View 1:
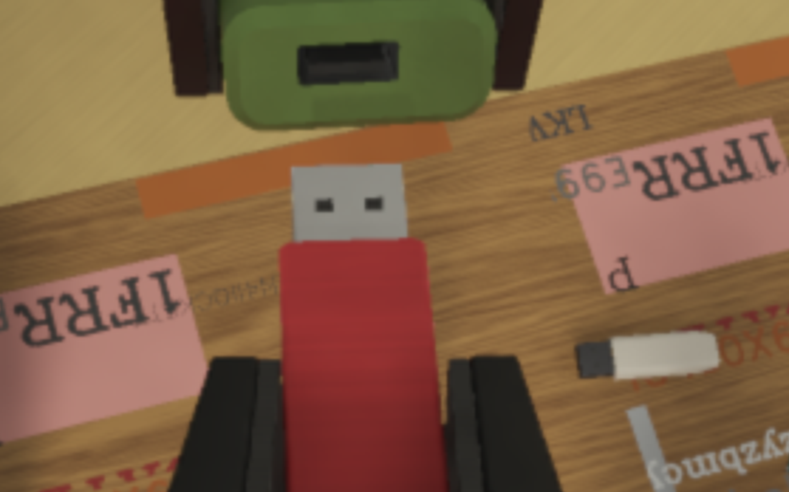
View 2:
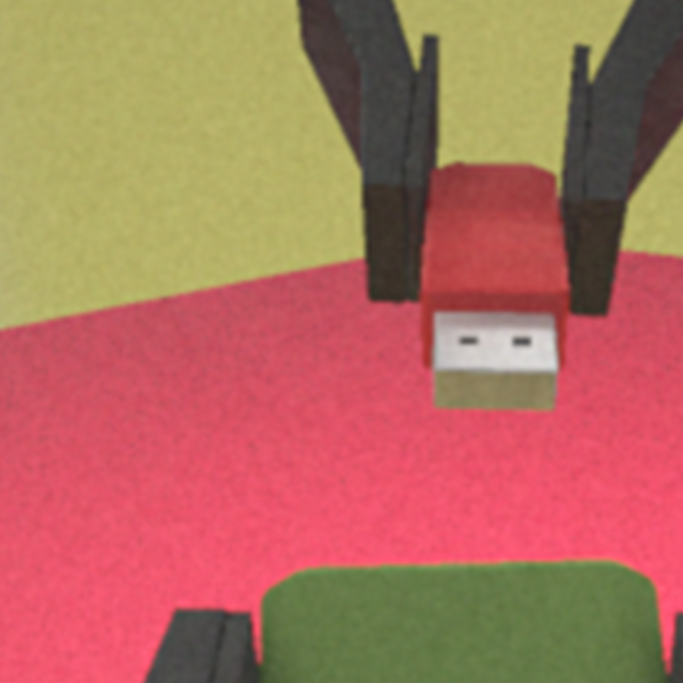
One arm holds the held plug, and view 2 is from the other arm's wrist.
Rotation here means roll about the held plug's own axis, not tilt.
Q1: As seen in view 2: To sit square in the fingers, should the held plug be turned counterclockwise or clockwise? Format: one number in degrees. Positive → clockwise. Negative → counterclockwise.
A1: +2
